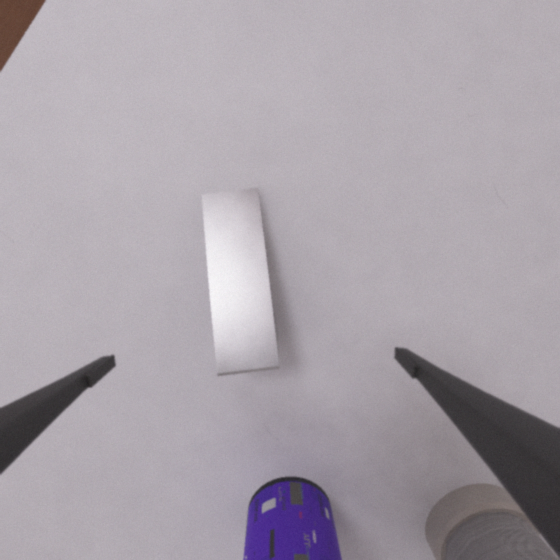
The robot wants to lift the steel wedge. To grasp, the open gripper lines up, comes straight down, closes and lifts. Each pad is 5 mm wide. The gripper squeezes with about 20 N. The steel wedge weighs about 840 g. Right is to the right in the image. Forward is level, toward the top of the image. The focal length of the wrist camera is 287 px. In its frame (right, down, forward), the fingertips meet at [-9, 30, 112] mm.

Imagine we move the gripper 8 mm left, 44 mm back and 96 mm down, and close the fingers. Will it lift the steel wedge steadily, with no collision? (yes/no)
no

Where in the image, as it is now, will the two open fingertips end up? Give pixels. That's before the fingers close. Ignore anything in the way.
[180, 354] and [326, 350]

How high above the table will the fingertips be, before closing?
9 mm

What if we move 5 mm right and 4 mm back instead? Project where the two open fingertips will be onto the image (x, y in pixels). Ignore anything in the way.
[129, 369] and [405, 361]

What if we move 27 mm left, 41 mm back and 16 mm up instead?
[28, 487] and [330, 477]
